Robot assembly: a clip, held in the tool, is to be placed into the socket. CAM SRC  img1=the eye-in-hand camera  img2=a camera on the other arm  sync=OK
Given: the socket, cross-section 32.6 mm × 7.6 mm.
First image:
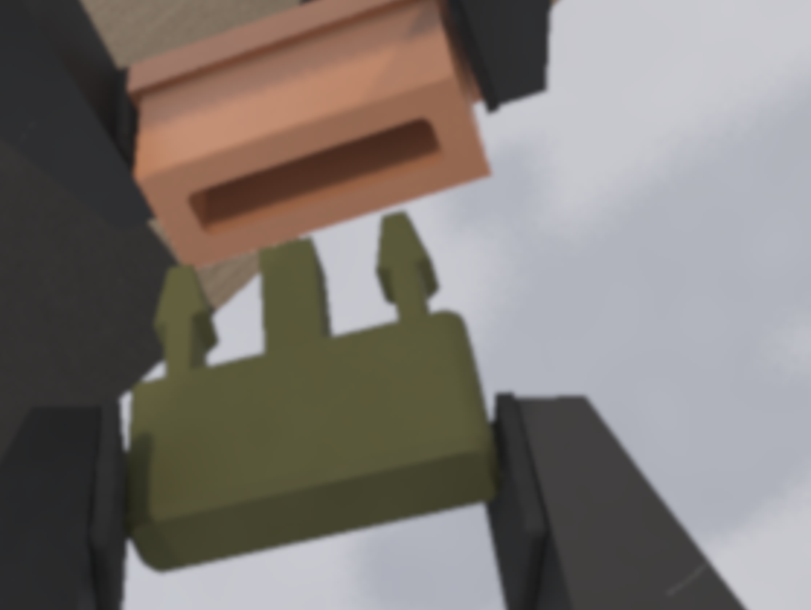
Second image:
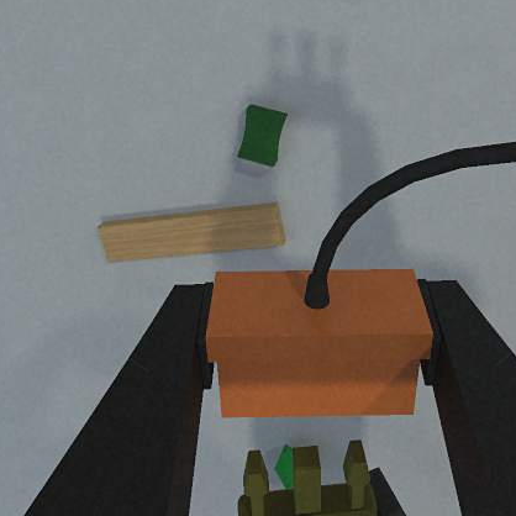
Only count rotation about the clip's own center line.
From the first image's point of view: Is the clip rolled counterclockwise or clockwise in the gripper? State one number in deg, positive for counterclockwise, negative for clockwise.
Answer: +16
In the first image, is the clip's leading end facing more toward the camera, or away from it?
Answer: away
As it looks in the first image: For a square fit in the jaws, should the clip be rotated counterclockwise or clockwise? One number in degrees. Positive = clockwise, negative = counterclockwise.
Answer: +16
